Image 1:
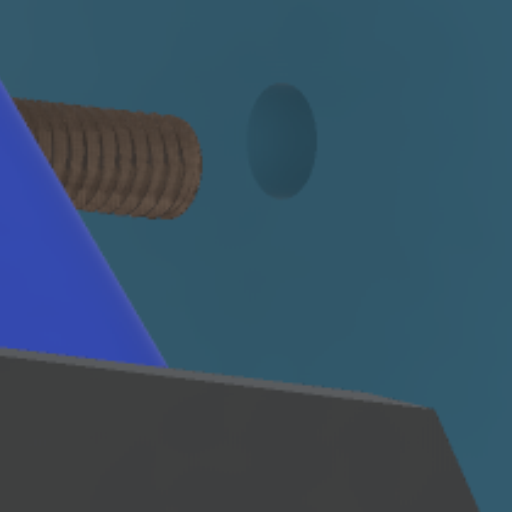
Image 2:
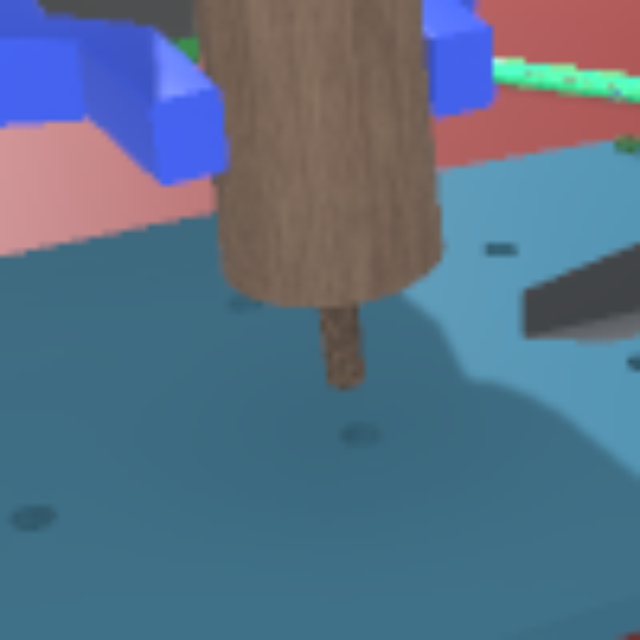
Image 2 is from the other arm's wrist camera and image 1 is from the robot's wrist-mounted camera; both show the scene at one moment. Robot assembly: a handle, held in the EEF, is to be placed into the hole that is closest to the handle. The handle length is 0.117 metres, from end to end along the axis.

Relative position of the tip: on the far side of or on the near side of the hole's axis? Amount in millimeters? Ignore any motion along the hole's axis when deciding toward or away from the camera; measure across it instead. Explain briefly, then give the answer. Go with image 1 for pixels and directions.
Image 1: tip at [172, 168], hole at [280, 140]
Image 2: tip at [345, 379], hole at [360, 434]
Let g be the gap along the axis, d the offset away from image 1's camera, and s the offset downward in image 1
s ≈ 1.8 mm
In image 1 it looks 5.4 mm out along the axis: 0.83 g + 0.55 d - 0.01 s = 5.4
In image 2 it looks -1.9 mm across the axis (right is positive): 0.96 d + 0.28 s = -1.9
Solving: g = 8.2 mm, d = -2.5 mm
=> Near side, 2.5 mm
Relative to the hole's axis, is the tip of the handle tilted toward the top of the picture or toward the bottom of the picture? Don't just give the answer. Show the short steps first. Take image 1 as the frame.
Tip at [172, 168]
10 mm back along its center line: [8, 150]
If it were straight, that would be at [4, 161]
The difference has a component of 11.6 px toward the top of the picture
At about 18.29 px/mm, that's 11.6 / 18.29 = 0.6 mm
Its rear end leans asin(0.6 / 10) = 3° that way, so its tip points toward the bottom of the picture
=> Down
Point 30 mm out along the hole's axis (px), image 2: [354, 251]
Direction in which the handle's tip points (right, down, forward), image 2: [0.04, 0.83, 0.56]
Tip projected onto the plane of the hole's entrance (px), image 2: [347, 427]
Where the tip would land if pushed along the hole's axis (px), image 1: [307, 173]
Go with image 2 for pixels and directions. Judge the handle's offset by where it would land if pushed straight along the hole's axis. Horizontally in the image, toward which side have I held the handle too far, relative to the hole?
The left.
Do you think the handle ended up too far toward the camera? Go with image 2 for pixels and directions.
No
